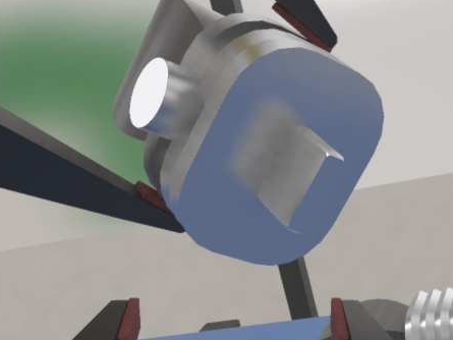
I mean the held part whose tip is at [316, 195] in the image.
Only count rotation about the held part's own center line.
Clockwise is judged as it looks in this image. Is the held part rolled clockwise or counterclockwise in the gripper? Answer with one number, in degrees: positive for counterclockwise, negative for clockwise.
+11
